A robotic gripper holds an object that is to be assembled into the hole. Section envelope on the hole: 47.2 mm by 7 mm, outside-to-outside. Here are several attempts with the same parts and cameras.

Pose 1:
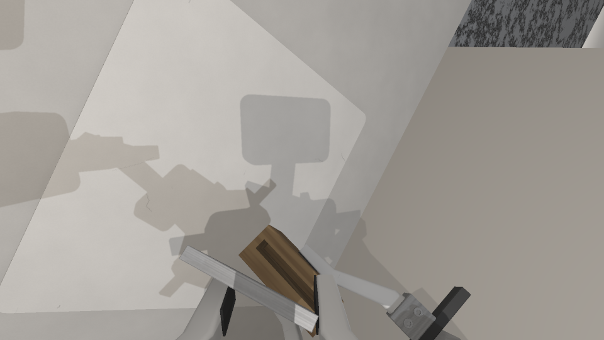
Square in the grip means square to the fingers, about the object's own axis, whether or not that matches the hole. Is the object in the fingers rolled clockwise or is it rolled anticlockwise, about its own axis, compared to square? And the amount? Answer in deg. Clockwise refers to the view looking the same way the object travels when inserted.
Clockwise, 27°
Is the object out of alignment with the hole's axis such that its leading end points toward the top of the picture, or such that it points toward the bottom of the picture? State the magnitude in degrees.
Down, 9°
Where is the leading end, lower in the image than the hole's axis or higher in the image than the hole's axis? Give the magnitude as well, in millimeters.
Lower, 8.9 mm
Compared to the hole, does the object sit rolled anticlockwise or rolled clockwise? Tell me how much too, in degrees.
Anticlockwise, 19°
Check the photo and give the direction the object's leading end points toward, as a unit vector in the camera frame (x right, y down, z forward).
[-0.01, 0.43, 0.90]
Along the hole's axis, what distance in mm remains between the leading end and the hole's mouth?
Can't tell exactly from nearly end-on: probably 7 to 25 mm. A side view would help.

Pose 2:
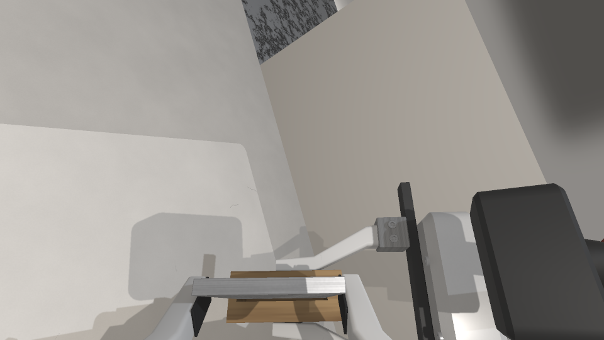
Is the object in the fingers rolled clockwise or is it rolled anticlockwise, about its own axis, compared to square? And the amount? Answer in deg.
0°
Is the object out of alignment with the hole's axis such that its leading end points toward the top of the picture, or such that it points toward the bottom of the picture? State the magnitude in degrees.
0°
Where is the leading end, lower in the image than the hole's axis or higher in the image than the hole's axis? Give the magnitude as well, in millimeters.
0.0 mm
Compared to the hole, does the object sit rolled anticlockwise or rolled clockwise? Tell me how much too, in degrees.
0°
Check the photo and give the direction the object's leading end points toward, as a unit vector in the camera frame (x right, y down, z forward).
[-0.01, 0.43, 0.90]
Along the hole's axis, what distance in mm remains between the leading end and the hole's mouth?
Can't tell exactly from nearly end-on: probably 0 to 15 mm. A side view would help.

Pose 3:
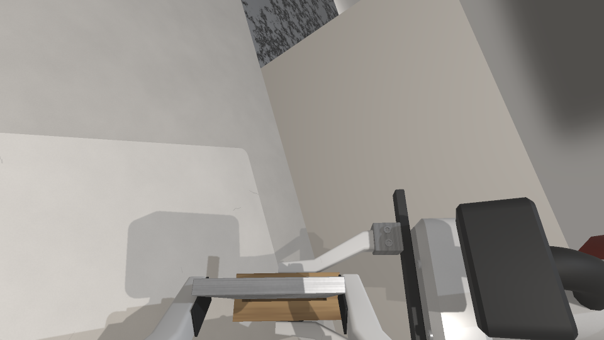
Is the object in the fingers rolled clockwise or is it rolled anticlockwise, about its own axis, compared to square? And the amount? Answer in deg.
0°
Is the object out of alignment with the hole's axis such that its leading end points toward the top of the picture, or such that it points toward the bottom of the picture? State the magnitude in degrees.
0°
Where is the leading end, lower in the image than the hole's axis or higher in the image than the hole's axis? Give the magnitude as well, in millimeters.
0.0 mm
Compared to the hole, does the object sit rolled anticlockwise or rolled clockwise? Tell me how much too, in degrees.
0°
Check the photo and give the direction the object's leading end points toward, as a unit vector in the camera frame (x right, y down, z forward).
[-0.01, 0.43, 0.90]
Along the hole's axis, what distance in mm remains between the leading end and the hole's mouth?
Can't tell exactly from nearly end-on: probably 9 to 28 mm. A side view would help.

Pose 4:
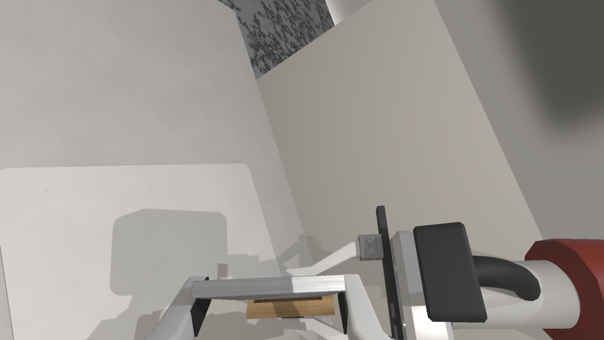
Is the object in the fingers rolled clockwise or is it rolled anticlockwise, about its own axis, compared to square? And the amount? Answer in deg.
Anticlockwise, 2°
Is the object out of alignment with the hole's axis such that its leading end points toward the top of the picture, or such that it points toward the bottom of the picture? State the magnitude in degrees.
0°
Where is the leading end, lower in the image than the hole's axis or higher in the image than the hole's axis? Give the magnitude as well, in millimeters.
Lower, 0.1 mm
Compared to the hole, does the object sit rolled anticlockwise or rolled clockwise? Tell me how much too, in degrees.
0°
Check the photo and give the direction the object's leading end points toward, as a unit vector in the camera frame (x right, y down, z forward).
[-0.01, 0.43, 0.90]
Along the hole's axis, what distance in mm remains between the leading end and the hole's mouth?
Can't tell exactly from nearly end-on: probably 51 to 73 mm. A side view would help.

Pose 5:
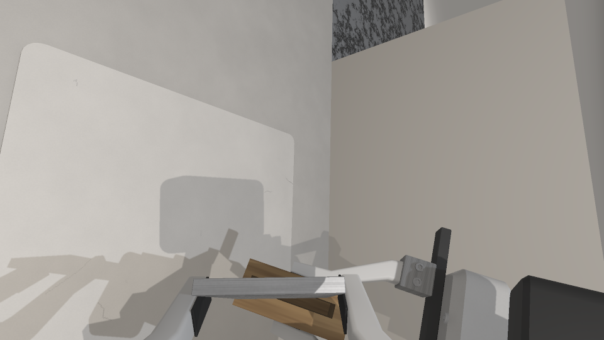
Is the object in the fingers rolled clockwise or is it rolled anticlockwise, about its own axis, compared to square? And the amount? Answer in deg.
0°
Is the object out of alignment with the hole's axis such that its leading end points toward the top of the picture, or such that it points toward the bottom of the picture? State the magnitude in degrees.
Down, 1°
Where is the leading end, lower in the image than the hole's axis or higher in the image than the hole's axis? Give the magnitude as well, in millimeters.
Higher, 1.3 mm
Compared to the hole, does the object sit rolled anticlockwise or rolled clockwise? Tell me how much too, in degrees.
Anticlockwise, 19°
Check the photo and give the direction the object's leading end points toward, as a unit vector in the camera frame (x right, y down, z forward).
[-0.01, 0.43, 0.90]
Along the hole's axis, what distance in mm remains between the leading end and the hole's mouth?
Can't tell exactly from nearly end-on: probably 0 to 17 mm. A side view would help.

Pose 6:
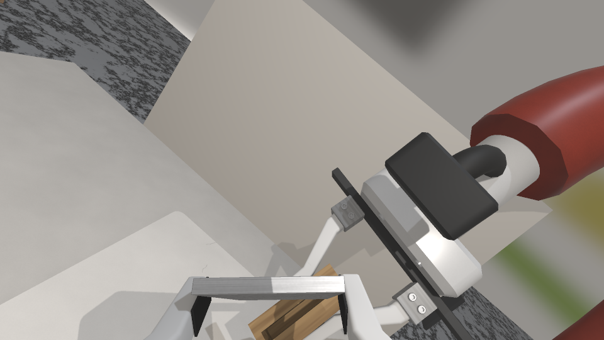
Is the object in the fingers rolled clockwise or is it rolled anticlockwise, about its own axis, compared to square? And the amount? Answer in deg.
0°
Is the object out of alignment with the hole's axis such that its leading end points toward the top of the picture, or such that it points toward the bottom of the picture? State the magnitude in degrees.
0°
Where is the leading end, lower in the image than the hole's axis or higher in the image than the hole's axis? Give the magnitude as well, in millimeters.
Higher, 8.0 mm
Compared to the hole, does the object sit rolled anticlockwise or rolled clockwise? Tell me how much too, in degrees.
Clockwise, 34°
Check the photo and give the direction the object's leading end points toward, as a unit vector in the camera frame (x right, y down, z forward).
[0.00, 0.44, 0.90]
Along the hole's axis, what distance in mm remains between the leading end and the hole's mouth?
Can't tell exactly from nearly end-on: probably 23 to 43 mm. A side view would help.

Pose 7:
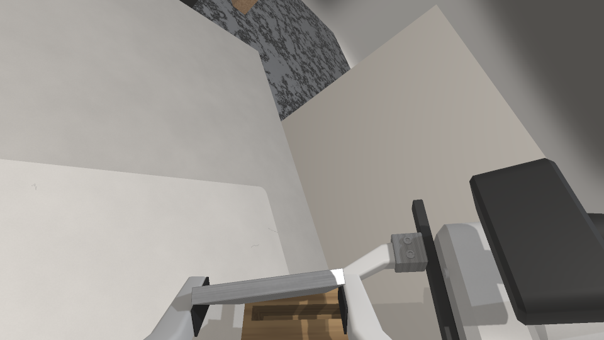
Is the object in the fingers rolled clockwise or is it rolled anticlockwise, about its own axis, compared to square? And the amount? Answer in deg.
Anticlockwise, 6°
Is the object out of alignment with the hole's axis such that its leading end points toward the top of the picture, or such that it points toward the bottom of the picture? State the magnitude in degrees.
Up, 11°
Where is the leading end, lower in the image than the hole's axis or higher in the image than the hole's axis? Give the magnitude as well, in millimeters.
Higher, 8.3 mm
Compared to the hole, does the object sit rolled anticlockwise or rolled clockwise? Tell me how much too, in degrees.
Anticlockwise, 6°
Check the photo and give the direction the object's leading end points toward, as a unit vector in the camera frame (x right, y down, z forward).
[-0.01, 0.43, 0.90]
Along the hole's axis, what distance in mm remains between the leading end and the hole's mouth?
Can't tell exactly from nearly end-on: probably 0 to 17 mm. A side view would help.

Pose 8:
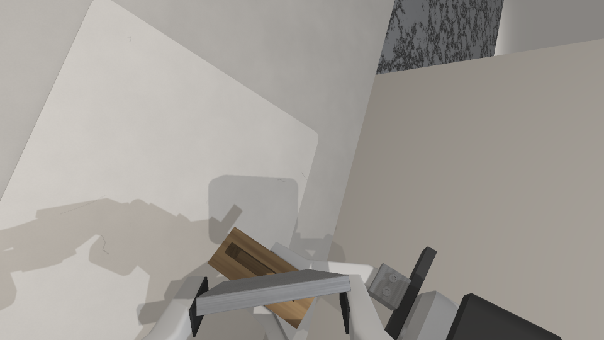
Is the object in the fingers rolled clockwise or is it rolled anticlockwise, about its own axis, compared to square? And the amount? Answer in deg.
Anticlockwise, 7°
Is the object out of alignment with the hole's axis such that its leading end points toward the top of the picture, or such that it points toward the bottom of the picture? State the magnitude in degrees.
Up, 7°
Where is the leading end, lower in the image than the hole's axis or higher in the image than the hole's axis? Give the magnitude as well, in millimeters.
Lower, 5.0 mm
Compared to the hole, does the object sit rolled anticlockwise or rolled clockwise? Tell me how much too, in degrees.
Anticlockwise, 40°
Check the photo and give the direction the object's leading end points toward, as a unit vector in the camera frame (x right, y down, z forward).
[-0.16, 0.31, 0.94]
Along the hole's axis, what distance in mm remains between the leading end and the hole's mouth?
Can't tell exactly from nearly end-on: probably 2 to 20 mm. A side view would help.
